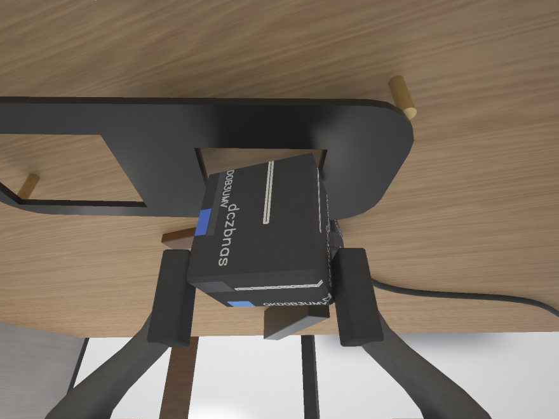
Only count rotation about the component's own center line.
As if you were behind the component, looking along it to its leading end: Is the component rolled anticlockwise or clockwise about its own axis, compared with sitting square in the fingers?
Anticlockwise
